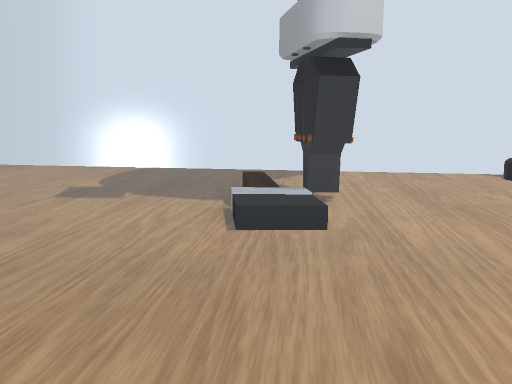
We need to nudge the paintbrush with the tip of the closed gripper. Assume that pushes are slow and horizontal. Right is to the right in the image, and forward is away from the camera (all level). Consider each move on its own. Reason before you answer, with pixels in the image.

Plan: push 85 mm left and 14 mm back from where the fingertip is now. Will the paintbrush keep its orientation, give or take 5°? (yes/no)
Center of mass: [266, 196]
Path: [320, 191] to [198, 192]
Looking along the push, its line passes 40 mm right of the center of mass.
Pushing on the right turns it counterclockwise.
Answer: no

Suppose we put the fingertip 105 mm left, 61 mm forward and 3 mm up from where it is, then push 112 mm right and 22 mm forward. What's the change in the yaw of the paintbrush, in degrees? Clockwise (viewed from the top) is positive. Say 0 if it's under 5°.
Center of mass: [266, 196]
Path: [183, 176] to [317, 175]
Looking along the push, its line passes 119 mm left of the center of mass.
Pushing on the left turns it clockwise.
Answer: 18
